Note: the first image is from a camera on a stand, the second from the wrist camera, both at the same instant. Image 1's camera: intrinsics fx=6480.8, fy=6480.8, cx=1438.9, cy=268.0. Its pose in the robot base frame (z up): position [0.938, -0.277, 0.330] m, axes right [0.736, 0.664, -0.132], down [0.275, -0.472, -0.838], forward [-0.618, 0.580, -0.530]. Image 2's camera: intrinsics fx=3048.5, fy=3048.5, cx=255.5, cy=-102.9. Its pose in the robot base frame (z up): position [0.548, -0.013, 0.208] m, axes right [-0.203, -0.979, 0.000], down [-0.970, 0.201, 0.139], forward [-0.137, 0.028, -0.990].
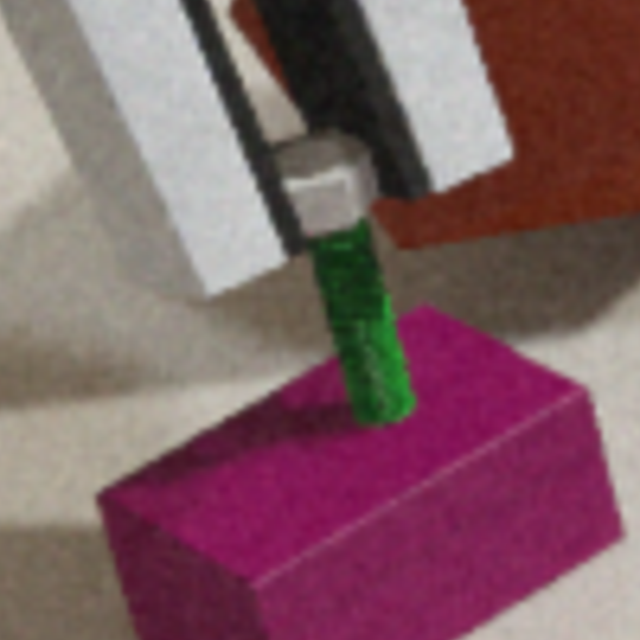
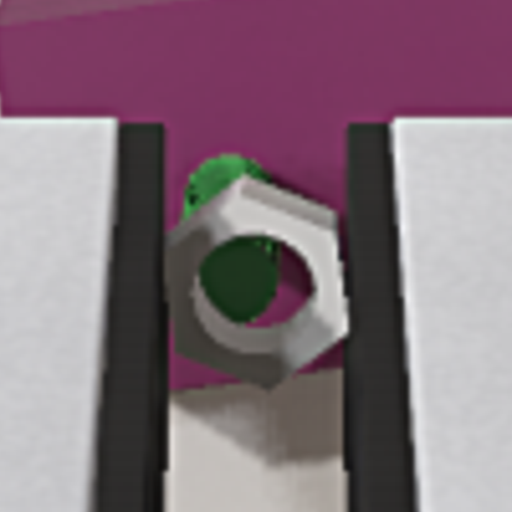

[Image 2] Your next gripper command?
Shift the gripped hex nut 1.8 mm left and 1.6 mm toward the bottom of the picture. Then push it straight on.
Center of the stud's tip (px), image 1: (336, 229)
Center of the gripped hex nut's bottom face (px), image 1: (318, 209)
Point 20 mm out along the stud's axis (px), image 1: (286, 39)
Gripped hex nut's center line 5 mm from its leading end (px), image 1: (307, 161)
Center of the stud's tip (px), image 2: (227, 280)
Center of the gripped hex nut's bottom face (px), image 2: (258, 269)
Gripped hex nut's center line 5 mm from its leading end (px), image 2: (255, 293)
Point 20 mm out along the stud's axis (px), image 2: (223, 383)
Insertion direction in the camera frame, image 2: [0.00, -0.14, 0.99]
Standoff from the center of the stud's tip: 3.7 mm
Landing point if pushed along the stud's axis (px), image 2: (258, 252)
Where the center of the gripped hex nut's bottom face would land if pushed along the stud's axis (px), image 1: (327, 243)
